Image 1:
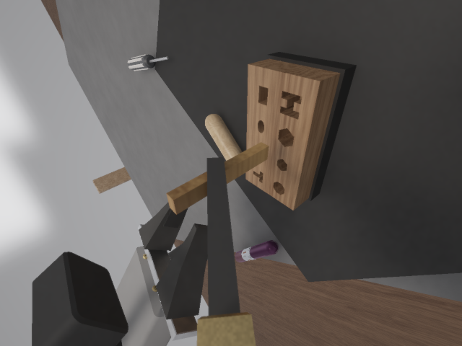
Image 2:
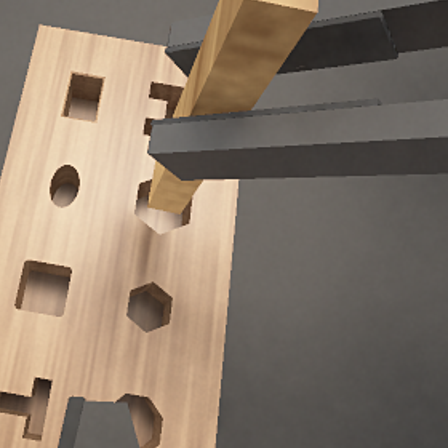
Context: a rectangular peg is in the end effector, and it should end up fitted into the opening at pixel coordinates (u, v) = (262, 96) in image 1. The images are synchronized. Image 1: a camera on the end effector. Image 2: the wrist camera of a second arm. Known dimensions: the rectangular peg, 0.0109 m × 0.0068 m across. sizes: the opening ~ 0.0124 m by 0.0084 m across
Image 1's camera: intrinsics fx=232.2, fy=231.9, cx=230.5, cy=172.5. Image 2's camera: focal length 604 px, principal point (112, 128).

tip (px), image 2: (167, 185)
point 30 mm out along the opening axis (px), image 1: (231, 107)
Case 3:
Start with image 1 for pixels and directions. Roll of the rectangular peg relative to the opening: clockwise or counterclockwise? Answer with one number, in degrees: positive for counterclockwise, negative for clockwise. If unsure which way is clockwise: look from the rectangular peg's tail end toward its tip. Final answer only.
-1.7
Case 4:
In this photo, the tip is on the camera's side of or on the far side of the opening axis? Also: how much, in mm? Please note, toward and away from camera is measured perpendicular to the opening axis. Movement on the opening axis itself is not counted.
camera's side, 2.1 mm
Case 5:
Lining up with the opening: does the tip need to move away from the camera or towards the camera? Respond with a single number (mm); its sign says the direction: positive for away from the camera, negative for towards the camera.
+2.1
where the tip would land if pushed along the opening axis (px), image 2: (155, 212)
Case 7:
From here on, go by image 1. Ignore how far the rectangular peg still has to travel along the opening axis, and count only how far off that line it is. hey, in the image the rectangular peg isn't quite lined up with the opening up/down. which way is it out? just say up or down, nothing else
down
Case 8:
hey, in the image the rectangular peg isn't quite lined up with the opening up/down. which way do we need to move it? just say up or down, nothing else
up
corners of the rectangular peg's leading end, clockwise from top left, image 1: (261, 142), (268, 146), (267, 159), (259, 155)
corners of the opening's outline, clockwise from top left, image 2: (71, 72), (103, 78), (95, 121), (62, 115)
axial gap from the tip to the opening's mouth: 20.8 mm
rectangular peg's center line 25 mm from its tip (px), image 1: (237, 165)
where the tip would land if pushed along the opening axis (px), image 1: (283, 140)
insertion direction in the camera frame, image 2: [-0.05, 0.39, 0.92]
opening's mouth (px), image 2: (83, 96)
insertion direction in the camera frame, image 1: [0.75, -0.42, 0.51]
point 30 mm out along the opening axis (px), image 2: (84, 34)
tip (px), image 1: (264, 150)
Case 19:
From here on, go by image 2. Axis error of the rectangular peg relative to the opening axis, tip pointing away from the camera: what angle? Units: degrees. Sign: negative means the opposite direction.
0.0
